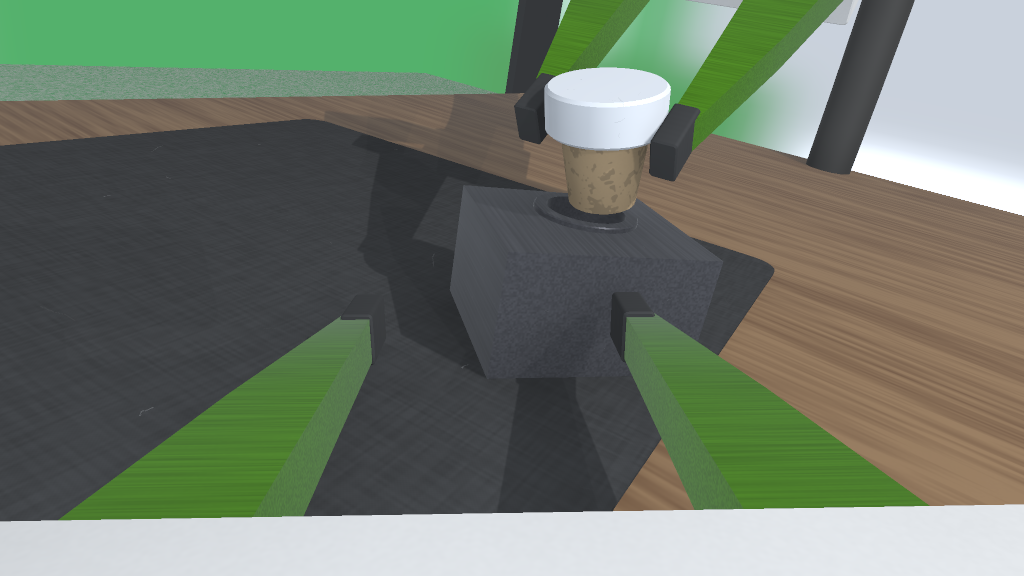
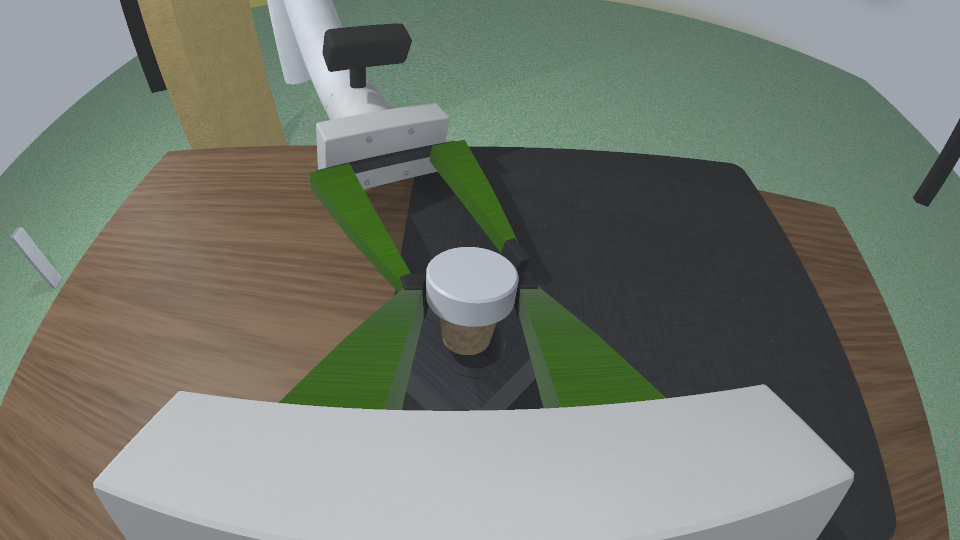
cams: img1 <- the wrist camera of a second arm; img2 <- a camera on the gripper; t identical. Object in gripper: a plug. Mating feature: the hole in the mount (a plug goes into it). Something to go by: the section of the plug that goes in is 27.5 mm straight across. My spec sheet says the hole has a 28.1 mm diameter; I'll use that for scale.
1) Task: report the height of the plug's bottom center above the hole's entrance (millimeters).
5.1 mm

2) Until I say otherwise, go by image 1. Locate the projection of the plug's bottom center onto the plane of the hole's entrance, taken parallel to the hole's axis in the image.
(598, 213)

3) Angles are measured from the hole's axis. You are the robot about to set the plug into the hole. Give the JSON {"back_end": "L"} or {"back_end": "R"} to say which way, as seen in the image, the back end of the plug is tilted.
{"back_end": "L"}

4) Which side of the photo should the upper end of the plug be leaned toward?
The right.

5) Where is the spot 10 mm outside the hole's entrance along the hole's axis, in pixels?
(592, 181)

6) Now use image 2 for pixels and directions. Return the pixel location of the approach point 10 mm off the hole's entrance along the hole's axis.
(476, 331)

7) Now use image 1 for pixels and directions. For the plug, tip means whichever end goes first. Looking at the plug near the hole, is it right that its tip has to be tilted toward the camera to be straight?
Yes

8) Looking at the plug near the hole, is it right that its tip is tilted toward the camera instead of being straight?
No

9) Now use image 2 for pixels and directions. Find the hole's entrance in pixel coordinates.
(476, 342)

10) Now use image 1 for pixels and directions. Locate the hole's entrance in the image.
(586, 209)

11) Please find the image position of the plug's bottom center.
(601, 199)

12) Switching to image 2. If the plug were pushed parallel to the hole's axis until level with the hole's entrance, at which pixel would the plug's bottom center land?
(466, 342)

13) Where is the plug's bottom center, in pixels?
(466, 337)
